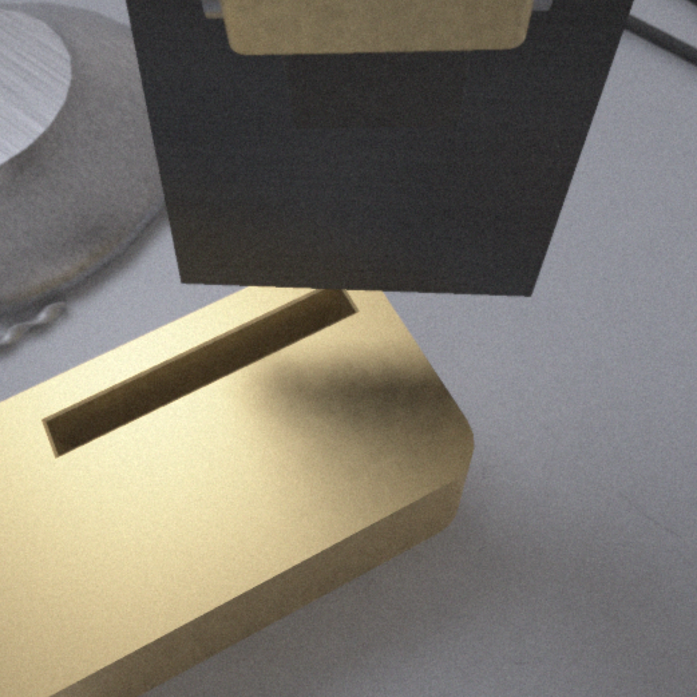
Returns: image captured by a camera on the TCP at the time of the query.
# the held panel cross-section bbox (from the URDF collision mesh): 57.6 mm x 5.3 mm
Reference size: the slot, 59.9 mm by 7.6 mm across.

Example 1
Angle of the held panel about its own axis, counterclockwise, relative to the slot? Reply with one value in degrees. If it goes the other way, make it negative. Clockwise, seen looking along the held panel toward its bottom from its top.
-29
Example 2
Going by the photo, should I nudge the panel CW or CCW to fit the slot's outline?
Nudge it 29° CCW.
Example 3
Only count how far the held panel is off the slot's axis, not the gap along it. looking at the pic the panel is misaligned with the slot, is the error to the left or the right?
to the right
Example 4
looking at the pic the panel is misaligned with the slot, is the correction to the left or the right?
to the left
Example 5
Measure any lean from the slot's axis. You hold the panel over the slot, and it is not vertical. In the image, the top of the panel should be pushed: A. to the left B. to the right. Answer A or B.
A
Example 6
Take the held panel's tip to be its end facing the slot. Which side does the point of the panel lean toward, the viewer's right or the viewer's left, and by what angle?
The viewer's left, 8°
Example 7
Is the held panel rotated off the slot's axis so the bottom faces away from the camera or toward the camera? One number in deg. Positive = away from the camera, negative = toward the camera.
-8
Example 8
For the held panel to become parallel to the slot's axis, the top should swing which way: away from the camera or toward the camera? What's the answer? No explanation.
toward
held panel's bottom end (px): x=356, y=279
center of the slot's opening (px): x=203, y=364
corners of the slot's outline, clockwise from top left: x=44, y=420, x=337, y=281, x=356, y=310, x=57, y=455
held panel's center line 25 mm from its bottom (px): x=365, y=156
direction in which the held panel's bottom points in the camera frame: [-0.03, 0.59, 0.80]
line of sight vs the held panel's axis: 43°
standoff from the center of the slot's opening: 16.8 mm
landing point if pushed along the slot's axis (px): x=360, y=329
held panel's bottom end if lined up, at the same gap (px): x=181, y=317
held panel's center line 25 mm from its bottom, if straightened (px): x=349, y=178
